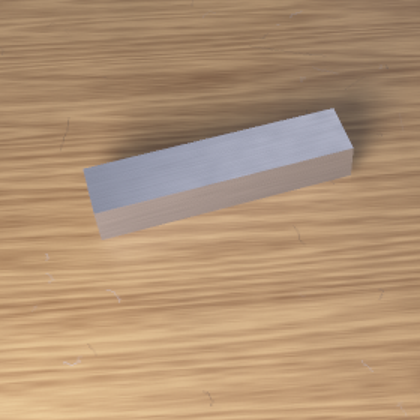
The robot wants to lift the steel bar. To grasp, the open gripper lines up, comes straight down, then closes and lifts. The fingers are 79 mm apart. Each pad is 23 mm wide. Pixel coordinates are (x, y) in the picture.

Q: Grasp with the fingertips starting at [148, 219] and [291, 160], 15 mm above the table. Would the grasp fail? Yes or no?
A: Yes
